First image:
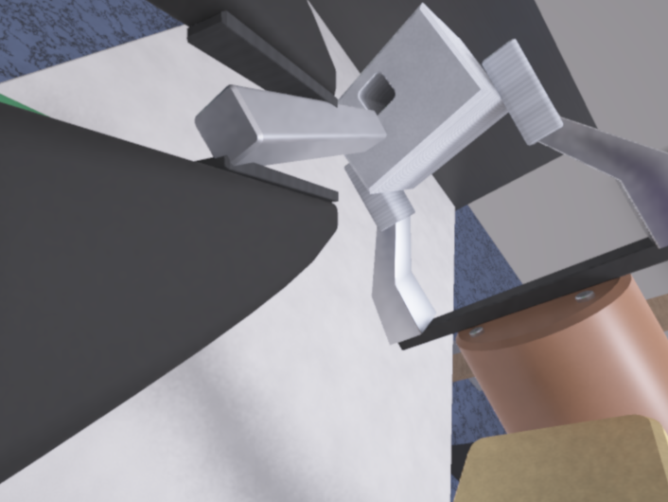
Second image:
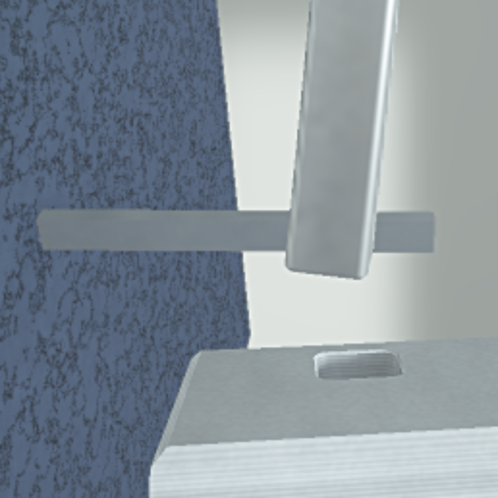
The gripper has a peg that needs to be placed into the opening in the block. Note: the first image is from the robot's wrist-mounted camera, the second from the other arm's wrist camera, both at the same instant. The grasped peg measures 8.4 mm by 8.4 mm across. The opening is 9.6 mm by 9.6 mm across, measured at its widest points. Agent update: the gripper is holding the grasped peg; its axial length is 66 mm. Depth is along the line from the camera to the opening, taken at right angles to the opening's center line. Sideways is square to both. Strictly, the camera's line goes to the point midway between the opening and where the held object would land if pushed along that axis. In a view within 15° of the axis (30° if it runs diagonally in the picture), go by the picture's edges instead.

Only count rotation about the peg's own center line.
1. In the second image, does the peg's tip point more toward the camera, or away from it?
Away
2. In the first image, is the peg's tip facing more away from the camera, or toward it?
Away
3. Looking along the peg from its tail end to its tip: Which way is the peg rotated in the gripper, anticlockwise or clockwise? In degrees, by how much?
Anticlockwise, 24 degrees
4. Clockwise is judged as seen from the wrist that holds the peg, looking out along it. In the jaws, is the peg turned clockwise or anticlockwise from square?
Anticlockwise
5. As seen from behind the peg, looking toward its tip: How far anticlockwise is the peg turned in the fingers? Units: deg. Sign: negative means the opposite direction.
24
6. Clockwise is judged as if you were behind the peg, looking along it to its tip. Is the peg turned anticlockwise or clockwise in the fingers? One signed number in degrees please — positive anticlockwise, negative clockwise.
24
